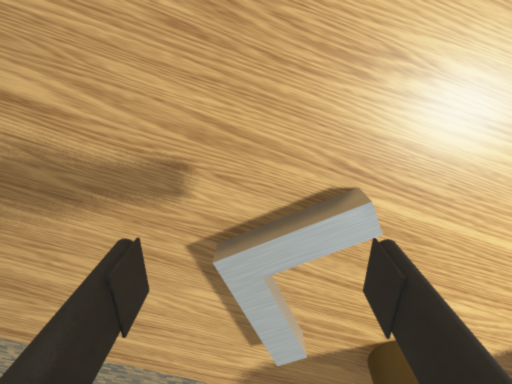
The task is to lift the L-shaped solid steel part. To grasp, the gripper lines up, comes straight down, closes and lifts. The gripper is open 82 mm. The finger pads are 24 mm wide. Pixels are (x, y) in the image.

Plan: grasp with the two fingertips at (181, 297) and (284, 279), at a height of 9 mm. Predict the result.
It's held firmly, and lifts cleanly.
